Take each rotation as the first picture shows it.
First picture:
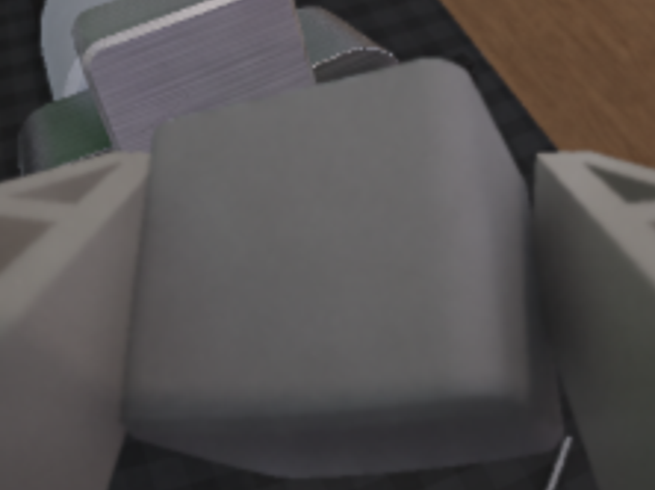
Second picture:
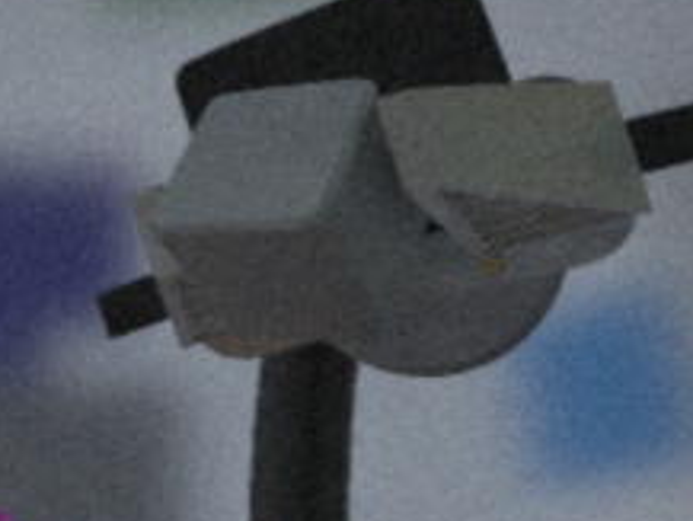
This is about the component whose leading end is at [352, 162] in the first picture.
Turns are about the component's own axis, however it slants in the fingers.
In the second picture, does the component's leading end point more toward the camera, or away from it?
Toward

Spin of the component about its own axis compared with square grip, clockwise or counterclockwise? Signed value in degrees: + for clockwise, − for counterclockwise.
-22
